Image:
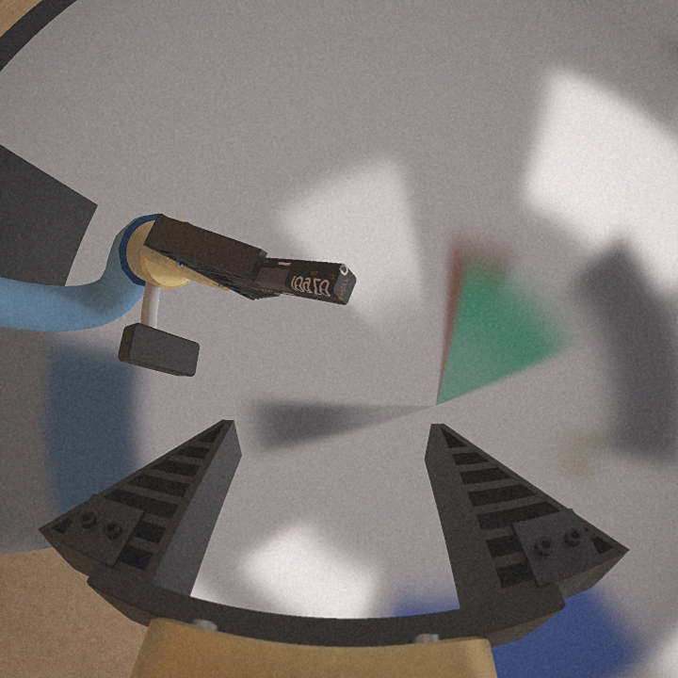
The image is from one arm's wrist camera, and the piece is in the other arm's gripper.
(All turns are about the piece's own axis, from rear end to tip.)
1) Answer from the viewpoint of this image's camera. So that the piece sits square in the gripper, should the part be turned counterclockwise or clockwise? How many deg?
5° counterclockwise
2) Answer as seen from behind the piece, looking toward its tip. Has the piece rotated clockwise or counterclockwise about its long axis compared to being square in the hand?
Counterclockwise
